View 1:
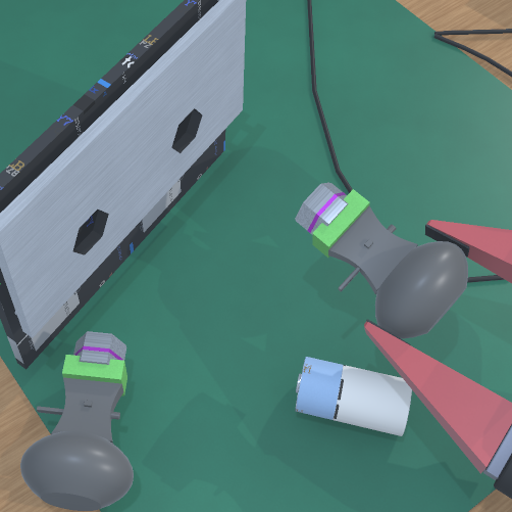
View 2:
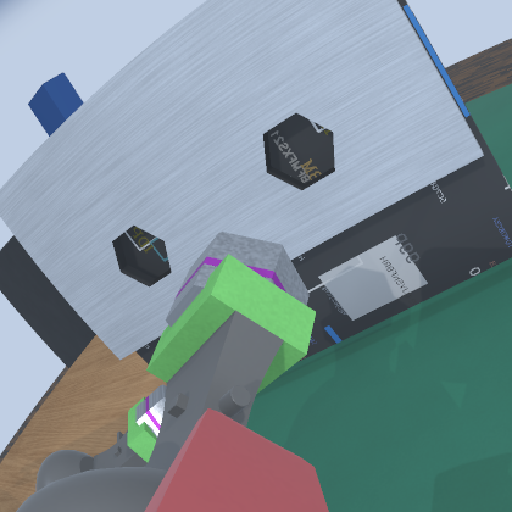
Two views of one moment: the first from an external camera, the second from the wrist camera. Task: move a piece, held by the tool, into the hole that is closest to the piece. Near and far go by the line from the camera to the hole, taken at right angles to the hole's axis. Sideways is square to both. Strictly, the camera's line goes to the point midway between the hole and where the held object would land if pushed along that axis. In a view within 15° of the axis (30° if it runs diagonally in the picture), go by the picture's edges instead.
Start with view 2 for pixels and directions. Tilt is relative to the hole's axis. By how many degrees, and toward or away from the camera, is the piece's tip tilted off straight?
10 degrees, toward the camera.
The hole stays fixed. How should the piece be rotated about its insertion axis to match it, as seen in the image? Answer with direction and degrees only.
clockwise 16 degrees
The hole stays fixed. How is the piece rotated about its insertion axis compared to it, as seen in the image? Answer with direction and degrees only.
counterclockwise 16 degrees
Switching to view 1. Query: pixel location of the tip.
(311, 200)
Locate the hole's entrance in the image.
(187, 131)
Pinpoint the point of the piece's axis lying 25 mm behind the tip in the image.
(353, 234)
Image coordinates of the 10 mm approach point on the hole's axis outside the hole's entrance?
(203, 140)
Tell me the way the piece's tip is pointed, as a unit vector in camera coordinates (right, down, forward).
[-0.71, -0.61, 0.35]
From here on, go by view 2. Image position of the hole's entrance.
(298, 152)
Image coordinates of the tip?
(249, 277)
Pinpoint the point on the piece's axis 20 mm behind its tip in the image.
(222, 354)
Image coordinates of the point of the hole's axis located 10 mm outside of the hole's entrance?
(292, 163)
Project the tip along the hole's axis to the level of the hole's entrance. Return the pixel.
(308, 157)
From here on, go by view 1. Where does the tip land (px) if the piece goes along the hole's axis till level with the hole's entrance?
(189, 132)
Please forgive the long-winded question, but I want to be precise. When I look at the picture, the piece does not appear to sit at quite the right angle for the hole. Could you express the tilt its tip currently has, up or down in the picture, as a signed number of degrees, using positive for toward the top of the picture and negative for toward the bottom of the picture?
+10°
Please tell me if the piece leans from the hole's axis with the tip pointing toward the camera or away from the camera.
Toward
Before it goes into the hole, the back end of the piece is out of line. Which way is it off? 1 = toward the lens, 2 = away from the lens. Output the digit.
2
